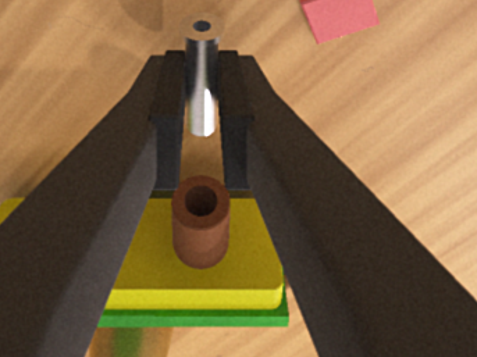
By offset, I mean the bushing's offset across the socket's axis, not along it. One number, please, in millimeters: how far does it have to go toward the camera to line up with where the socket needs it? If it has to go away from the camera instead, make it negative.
+3.1 mm
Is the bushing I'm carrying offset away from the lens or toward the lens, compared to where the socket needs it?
It's offset away from the lens.
